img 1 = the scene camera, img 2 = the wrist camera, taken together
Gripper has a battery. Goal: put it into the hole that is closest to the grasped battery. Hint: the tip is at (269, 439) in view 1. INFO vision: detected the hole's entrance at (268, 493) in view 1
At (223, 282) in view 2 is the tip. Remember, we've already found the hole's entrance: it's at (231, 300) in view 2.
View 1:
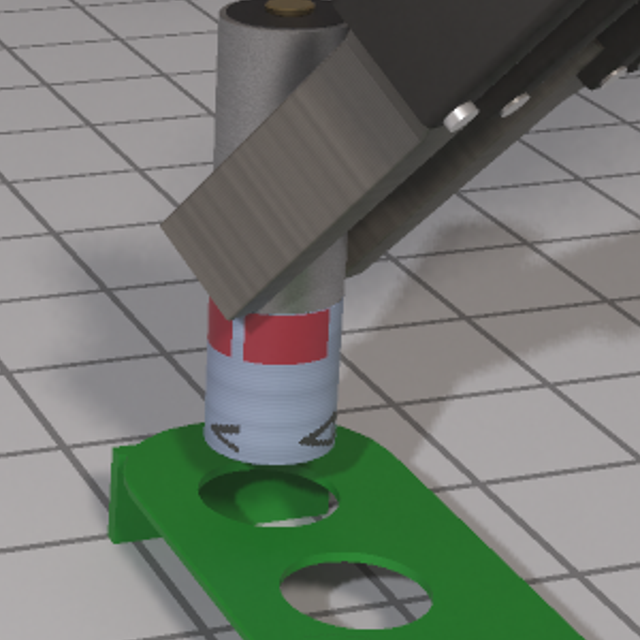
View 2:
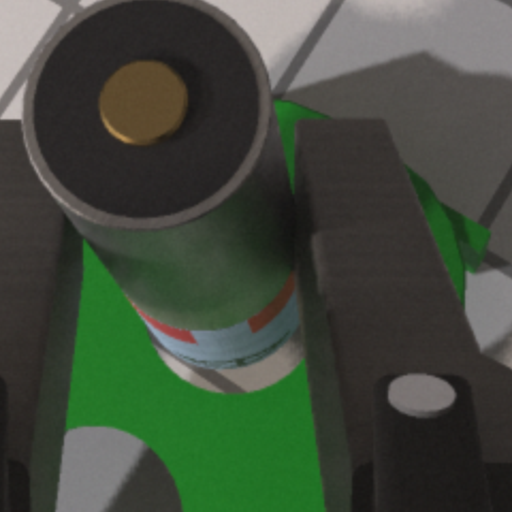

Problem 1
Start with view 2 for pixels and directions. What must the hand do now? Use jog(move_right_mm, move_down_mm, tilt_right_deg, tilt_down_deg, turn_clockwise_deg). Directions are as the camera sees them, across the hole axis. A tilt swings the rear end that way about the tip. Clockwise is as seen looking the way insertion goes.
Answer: jog(0.0, 0.7, -1, 3, 0)
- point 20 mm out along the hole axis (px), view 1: (278, 382)
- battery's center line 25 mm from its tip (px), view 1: (276, 294)
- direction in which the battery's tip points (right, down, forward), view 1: [0.02, 0.91, 0.42]
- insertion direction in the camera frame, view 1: [-0.01, 0.89, 0.45]
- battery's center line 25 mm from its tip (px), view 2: (201, 234)
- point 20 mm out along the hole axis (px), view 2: (214, 273)
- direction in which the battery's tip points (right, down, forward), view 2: [0.16, 0.41, 0.90]
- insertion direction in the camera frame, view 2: [0.17, 0.36, 0.92]
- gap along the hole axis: 10 mm
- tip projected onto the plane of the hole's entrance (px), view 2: (230, 294)
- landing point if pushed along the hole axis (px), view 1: (264, 491)
